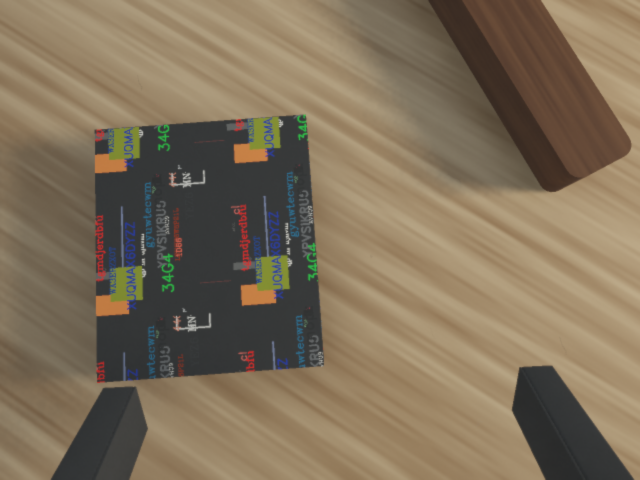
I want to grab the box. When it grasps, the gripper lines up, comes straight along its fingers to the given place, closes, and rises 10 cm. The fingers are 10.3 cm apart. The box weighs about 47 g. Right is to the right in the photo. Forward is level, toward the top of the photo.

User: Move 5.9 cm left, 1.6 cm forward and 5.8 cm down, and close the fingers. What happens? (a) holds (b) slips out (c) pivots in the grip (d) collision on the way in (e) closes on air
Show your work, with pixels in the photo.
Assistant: Open fingertips: (50, 336) and (308, 323)
Their height above the table: 1.3 cm
Way in: a finger hits the box at (319, 366).
Answer: d
